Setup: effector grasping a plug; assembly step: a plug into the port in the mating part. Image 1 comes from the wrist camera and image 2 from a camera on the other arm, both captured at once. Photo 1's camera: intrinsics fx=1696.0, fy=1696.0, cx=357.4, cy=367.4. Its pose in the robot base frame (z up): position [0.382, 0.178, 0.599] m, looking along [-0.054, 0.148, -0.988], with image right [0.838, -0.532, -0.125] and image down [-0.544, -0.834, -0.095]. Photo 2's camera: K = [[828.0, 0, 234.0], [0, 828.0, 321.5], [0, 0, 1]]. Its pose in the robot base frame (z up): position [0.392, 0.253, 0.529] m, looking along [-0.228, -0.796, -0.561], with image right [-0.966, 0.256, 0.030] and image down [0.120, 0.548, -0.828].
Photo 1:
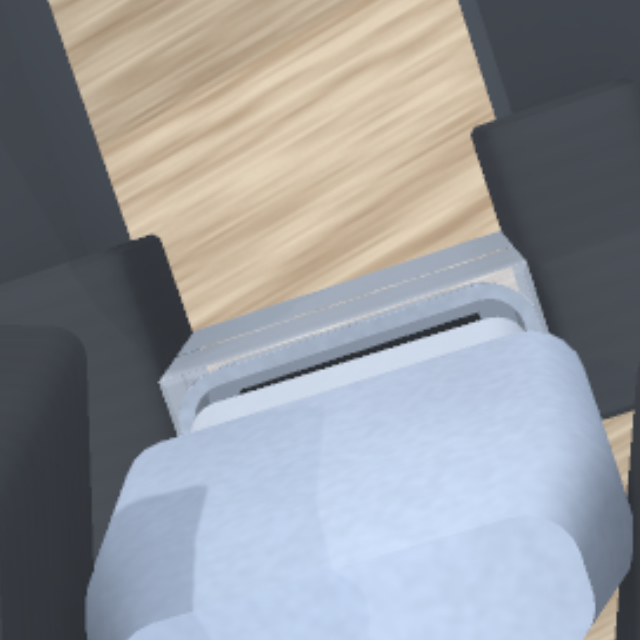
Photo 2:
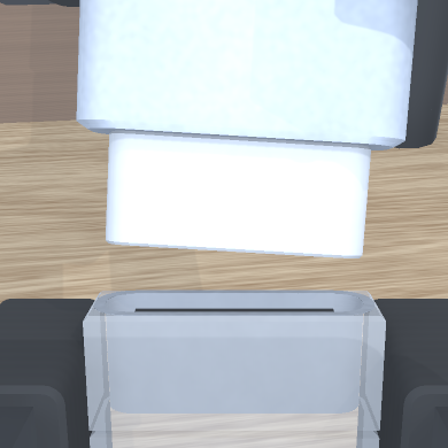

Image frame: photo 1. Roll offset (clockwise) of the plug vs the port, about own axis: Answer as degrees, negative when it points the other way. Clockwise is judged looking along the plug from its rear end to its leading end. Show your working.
Across its leading end, its midline runs from (197, 449) to (531, 346)
Matched to the port, that would run from (197, 449) to (531, 346)
So it's rolled about 0°
=> 0
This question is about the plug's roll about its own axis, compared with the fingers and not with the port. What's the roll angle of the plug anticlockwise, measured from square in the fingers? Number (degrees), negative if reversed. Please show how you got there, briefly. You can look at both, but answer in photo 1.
Across its leading end, its midline runs from (197, 449) to (531, 346)
Square in the fingers, that would run from (186, 393) to (538, 403)
So it's rolled about 20° anticlockwise
=> +20
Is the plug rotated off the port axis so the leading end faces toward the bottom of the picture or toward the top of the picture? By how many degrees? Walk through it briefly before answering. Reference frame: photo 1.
Leading end at (362, 398)
30 mm back along its center line: (354, 624)
If it were straight, that would be at (358, 521)
The difference has a component of 106.3 px toward the bottom of the picture
At about 20.98 px/mm, that's 106.3 / 20.98 = 5.1 mm
Its rear end leans asin(5.1 / 30) = 10° that way, so its leading end points toward the top of the picture
=> up, 10 degrees
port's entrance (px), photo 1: (362, 385)
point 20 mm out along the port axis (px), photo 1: (360, 451)
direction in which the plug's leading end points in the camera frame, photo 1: [0.01, -0.33, 0.94]
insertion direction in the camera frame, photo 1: [0.01, -0.17, 0.99]
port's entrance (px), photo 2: (234, 302)
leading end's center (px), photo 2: (234, 249)
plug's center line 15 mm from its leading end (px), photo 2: (244, 72)
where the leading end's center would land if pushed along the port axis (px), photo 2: (234, 302)
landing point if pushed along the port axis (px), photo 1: (362, 384)
